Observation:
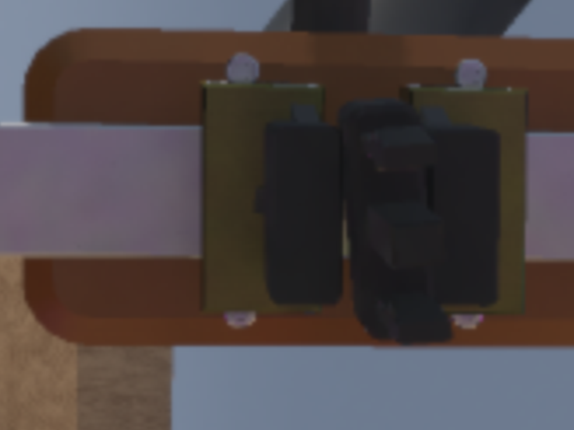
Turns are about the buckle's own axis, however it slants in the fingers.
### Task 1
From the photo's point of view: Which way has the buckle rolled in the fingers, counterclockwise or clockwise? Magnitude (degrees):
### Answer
counterclockwise, 5.7 deg
